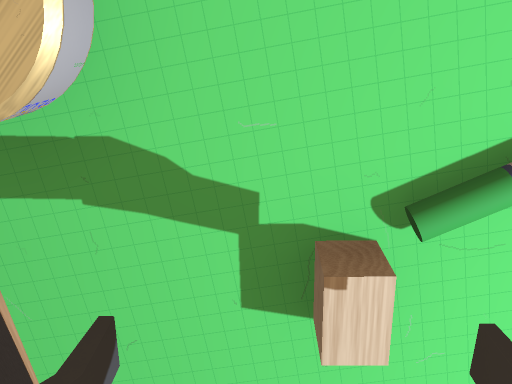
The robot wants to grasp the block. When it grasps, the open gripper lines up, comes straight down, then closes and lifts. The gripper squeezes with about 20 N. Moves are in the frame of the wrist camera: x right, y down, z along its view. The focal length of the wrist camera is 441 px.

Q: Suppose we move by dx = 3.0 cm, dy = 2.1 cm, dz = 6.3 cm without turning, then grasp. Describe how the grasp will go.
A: It's held firmly, and lifts cleanly.

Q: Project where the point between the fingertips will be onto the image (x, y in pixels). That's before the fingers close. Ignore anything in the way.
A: (349, 344)

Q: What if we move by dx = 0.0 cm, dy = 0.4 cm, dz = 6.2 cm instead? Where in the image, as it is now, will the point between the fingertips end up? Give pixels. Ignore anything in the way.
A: (282, 307)

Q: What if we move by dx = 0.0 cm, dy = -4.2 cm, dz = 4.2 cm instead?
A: (285, 204)

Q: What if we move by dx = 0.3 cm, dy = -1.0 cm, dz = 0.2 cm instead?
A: (302, 310)

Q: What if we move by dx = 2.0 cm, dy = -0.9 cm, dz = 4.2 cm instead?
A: (335, 286)

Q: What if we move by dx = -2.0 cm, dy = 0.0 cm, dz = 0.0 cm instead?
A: (227, 345)

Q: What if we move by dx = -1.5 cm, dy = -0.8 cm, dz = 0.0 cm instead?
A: (244, 318)
